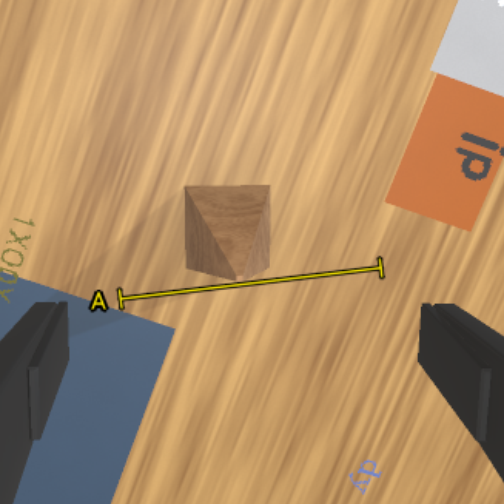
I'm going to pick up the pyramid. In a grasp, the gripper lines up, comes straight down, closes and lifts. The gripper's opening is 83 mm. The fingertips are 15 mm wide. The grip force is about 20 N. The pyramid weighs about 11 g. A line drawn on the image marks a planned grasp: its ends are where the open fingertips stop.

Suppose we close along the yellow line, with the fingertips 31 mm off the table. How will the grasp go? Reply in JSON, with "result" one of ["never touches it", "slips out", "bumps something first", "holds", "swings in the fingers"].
{"result": "holds"}
